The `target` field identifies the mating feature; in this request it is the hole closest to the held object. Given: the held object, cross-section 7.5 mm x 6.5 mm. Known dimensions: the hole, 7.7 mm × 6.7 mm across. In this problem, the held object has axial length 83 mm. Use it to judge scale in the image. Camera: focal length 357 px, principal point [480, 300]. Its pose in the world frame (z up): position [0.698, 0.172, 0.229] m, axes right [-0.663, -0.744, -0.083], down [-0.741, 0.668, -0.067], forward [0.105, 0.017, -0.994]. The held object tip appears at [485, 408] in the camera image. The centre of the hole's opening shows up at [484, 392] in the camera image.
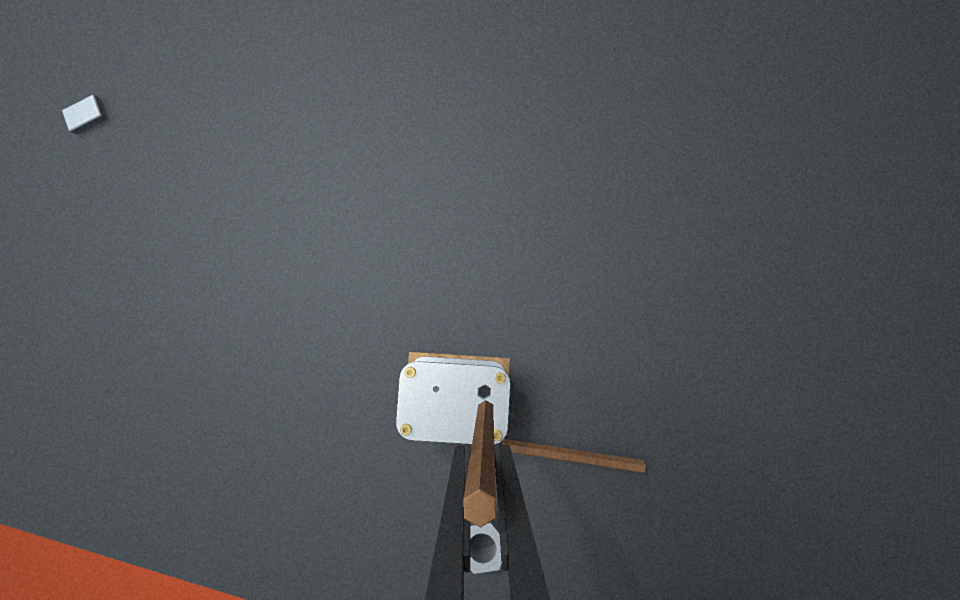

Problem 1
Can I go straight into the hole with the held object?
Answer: No. Twist the held object 5° clockwise, as seen from its tail end. Then push it straight in.
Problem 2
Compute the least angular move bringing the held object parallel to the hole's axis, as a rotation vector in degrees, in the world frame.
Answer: [1, -1, 0]
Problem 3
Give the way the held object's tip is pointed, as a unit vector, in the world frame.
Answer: [0.04, 0.04, -1.00]
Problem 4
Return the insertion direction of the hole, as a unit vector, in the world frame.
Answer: [0.06, 0.06, -1.00]
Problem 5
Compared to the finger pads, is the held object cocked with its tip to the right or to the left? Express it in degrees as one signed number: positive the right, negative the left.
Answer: 2
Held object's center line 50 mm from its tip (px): [483, 450]
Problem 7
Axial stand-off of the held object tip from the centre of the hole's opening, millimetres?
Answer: Can't tell exactly from nearly end-on: probably 28 to 48 mm. A side view would help.
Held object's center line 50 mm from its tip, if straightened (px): [489, 450]
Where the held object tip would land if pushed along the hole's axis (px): [484, 392]
